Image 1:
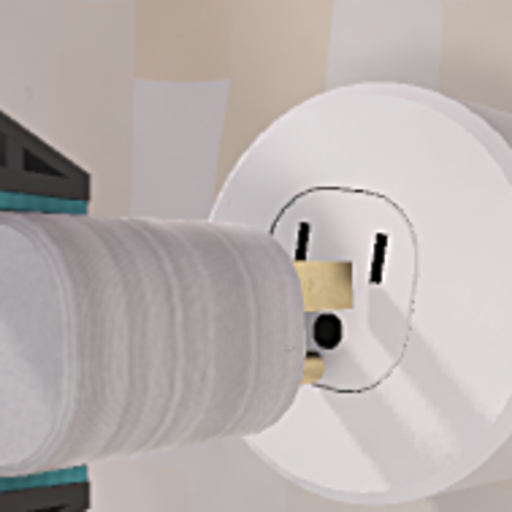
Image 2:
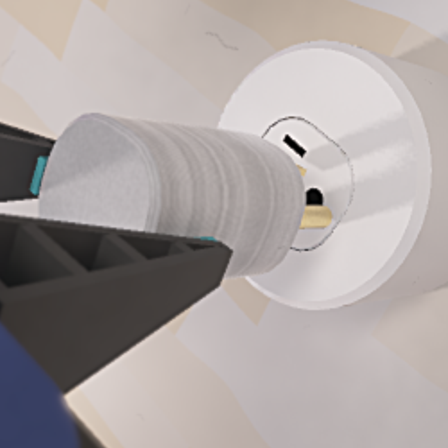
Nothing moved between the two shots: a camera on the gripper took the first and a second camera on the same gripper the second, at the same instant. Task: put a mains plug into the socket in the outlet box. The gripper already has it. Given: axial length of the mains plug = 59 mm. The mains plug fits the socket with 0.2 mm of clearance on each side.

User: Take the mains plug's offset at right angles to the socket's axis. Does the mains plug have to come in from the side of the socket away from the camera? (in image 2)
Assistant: No

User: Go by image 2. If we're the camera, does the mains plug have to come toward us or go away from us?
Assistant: away from us

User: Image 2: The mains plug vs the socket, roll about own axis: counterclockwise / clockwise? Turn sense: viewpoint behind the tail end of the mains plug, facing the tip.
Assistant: Counterclockwise

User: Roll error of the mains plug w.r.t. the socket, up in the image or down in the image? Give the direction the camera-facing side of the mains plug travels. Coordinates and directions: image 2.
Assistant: Up

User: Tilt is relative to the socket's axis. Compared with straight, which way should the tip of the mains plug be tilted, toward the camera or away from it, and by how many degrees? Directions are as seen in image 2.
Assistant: Toward the camera, 2°

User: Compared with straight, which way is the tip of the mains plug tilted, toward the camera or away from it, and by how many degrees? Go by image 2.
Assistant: Away from the camera, 2°

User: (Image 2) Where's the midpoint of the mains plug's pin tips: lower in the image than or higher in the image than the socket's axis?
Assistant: Lower

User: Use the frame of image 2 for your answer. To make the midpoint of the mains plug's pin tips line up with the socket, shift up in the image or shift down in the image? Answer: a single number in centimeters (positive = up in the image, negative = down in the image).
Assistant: 0.43
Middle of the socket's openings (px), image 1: (333, 289)
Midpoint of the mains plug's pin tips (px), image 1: (311, 324)
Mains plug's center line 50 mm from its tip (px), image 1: (43, 341)
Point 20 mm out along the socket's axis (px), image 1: (243, 286)
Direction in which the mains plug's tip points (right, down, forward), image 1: [0.66, -0.05, 0.75]
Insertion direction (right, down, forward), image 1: [0.67, -0.01, 0.75]
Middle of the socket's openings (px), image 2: (295, 183)
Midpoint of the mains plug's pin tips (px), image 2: (302, 204)
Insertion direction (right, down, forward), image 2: [0.66, 0.00, 0.75]
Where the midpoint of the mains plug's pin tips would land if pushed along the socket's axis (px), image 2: (307, 204)
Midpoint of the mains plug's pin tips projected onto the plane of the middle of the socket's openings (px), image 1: (318, 324)
